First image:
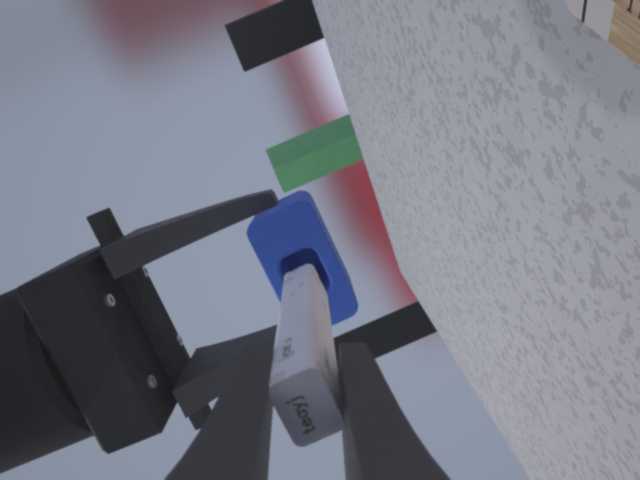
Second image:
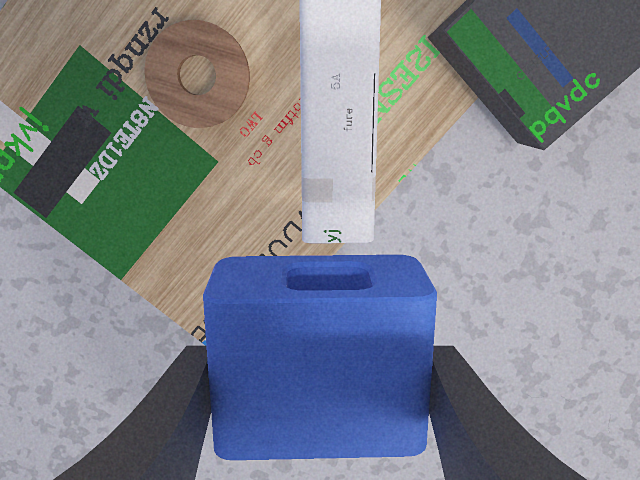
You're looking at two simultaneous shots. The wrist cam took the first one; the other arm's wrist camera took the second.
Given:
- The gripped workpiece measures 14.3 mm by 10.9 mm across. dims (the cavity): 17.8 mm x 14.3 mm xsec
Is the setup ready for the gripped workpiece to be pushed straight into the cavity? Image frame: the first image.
No. Shift the gripped workpiece 2 mm toward the top of the picture. Then push it straight in.
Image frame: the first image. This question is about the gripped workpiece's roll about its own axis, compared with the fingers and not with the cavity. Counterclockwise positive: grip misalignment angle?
+25°
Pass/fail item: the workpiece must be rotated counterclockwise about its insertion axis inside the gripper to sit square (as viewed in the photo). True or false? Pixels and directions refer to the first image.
False
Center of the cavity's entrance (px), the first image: [305, 275]
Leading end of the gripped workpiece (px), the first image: [305, 286]
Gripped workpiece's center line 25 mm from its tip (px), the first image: [306, 309]
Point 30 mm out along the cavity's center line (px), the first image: [305, 299]
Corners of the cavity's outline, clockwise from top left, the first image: [275, 261], [312, 244], [334, 289], [297, 305]
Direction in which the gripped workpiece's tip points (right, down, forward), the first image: [-0.03, -0.18, 0.98]
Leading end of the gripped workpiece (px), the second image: [337, 234]
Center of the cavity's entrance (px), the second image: [328, 274]
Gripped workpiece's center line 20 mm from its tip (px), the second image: [337, 136]
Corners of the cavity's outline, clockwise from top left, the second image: [287, 263], [366, 262], [374, 287], [285, 288]
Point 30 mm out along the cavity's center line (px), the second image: [329, 131]
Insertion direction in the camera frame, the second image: [0.00, 0.95, 0.32]
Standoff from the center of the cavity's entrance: 9 mm
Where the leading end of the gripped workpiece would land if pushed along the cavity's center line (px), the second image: [336, 275]
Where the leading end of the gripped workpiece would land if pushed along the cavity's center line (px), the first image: [305, 280]
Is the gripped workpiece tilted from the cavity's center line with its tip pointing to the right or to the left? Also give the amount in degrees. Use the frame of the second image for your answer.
0 deg
